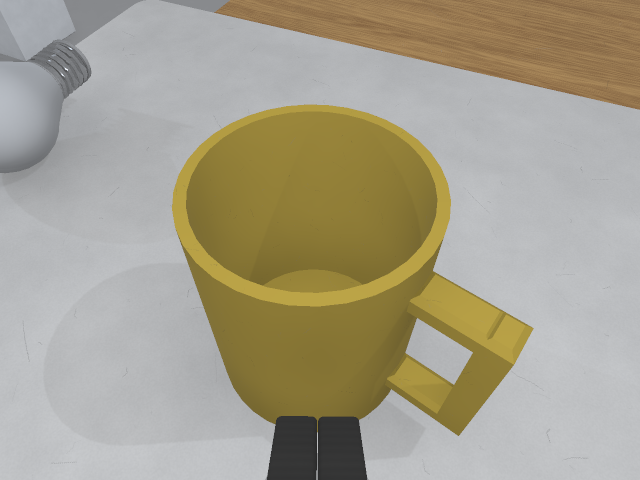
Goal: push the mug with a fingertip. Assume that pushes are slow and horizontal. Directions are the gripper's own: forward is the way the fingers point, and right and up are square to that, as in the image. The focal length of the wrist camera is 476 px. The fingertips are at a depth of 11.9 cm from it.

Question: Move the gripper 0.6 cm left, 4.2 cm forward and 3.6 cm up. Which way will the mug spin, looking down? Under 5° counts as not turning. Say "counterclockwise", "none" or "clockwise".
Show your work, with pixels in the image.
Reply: The push goes from [317, 433] to [301, 255].
In the image, it goes mostly up.
The center of mass is at [327, 299]. Projected to the push's height, it's at [328, 271].
The push's line passes left of the center of mass.
Pushing up, left of the center of mass, turns it clockwise.
Answer: clockwise
